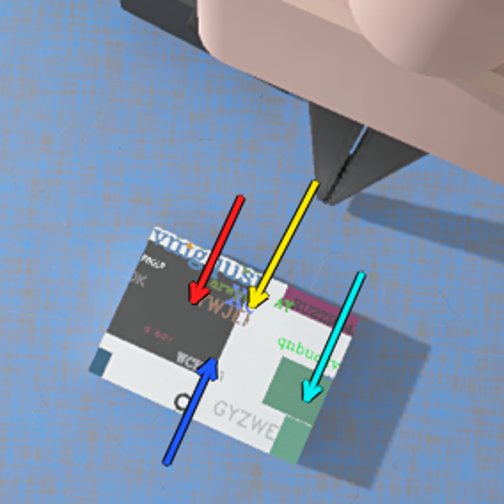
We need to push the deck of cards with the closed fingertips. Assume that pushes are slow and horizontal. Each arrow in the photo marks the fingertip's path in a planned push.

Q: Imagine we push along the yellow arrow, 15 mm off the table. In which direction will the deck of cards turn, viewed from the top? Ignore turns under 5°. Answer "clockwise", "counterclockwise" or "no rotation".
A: no rotation
